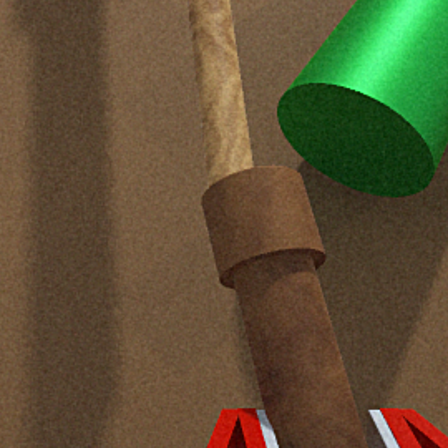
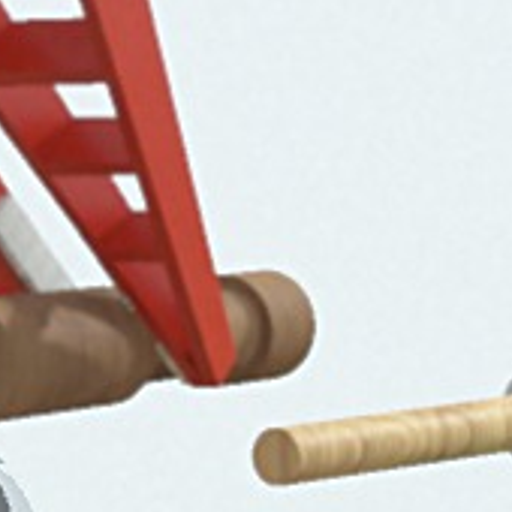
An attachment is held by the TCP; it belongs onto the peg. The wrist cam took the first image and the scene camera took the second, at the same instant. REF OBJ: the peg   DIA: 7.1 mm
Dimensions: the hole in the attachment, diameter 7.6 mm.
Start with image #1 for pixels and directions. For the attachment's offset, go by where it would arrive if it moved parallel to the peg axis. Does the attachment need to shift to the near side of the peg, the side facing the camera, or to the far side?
far

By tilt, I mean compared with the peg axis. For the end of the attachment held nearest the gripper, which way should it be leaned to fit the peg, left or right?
left

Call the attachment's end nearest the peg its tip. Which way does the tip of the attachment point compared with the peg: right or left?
Left

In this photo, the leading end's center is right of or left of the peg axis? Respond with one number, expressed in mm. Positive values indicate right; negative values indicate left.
3

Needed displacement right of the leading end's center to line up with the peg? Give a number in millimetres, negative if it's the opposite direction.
-3
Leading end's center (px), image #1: (251, 189)
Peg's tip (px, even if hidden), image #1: (237, 231)
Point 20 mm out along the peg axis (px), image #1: (255, 373)
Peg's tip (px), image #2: (276, 457)
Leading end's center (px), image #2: (268, 324)
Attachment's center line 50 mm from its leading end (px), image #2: (45, 353)
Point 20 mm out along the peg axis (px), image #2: (174, 471)
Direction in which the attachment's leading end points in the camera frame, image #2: [0.56, -0.11, 0.82]
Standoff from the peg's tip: 1 mm
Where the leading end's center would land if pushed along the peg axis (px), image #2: (272, 324)
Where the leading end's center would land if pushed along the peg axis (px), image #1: (250, 183)

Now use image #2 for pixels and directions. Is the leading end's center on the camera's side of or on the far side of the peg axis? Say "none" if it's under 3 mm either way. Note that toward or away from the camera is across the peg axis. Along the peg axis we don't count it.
none
